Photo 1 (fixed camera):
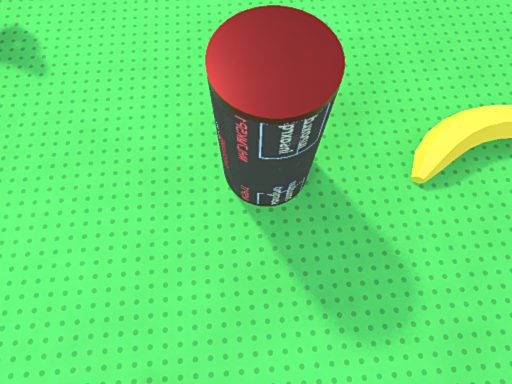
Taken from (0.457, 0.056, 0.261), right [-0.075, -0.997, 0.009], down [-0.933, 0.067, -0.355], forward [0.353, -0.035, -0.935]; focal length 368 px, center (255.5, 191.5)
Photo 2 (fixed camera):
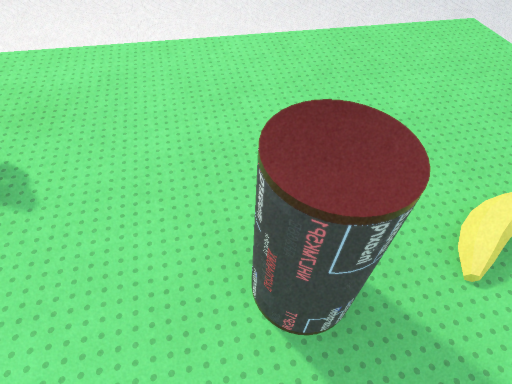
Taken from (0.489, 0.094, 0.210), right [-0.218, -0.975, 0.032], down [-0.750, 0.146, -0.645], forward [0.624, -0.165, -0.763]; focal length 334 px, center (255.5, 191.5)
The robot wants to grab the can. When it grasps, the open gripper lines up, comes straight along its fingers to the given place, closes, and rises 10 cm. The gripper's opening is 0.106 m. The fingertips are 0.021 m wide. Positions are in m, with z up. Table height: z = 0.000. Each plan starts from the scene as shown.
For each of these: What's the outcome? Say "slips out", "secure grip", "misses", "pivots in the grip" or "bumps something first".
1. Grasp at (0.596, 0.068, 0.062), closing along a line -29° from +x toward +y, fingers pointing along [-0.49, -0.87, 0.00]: misses
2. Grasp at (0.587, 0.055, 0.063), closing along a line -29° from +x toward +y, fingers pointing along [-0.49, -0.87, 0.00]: slips out
